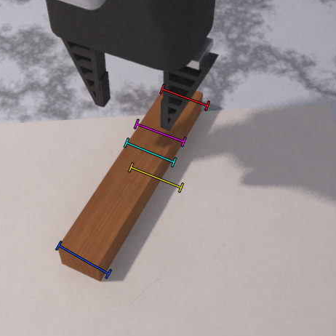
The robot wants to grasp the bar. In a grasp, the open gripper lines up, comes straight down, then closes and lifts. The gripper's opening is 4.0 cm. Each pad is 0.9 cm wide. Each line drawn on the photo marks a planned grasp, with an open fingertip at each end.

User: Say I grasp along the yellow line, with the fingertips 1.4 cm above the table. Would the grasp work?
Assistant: No.
